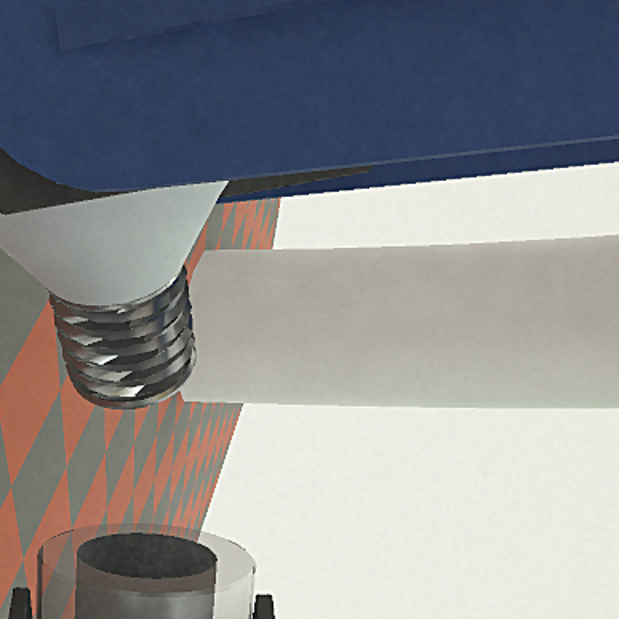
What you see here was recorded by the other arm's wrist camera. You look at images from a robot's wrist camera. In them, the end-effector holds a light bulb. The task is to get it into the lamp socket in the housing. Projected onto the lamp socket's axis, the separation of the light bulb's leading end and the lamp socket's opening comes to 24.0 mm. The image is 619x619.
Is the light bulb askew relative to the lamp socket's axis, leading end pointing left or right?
right

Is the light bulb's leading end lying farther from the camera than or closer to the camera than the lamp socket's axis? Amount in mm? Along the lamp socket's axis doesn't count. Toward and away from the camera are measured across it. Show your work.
Leading end at [132, 367], lamp socket at [147, 554]
Gap along the axis ≈ 24.0 mm
Pushed straight in, it lands at [124, 543]
Its miss has a component of 9.3 px farther from the camera
Scale that way ≈ 2.36 px/mm
Offset = 9.3 / 2.36 = 3.9 mm
Answer: 3.9 mm farther

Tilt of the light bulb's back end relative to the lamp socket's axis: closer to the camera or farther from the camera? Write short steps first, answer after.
If it were straight, the light bulb would be seen about 83° from end-on
It's seen about 48° from end-on
Its back end leans 83 - 48 = 35° closer to the camera, so its leading end points farther from the camera
Answer: closer

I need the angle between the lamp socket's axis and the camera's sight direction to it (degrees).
71

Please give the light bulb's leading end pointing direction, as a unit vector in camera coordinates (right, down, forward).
[0.14, 0.65, 0.74]

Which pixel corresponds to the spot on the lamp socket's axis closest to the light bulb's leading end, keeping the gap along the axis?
[156, 372]
